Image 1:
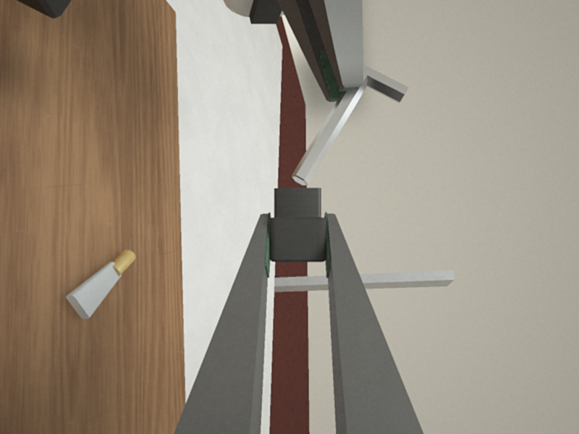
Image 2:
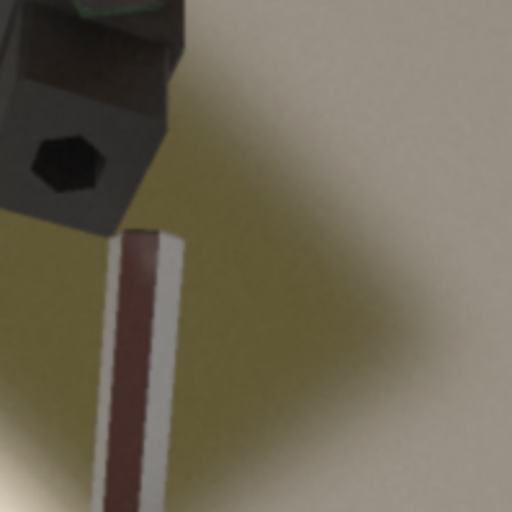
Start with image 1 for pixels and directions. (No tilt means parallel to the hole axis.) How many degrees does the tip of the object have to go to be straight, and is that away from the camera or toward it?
9°, away from the camera
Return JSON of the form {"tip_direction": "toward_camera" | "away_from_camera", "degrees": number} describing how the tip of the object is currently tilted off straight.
{"tip_direction": "toward_camera", "degrees": 9}
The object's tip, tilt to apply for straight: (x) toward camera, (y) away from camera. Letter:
y
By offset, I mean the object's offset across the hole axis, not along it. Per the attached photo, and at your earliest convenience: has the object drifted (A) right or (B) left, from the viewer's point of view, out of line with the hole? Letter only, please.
A
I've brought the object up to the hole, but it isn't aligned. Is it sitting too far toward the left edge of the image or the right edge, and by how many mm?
The right edge, 0.6 mm
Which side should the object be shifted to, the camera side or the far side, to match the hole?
The camera side, 8.3 mm.
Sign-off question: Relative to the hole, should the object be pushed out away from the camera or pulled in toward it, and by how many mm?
In toward the camera, 8.3 mm
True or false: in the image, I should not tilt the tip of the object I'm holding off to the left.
True
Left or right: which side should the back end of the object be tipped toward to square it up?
Left
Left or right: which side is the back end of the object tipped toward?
Right
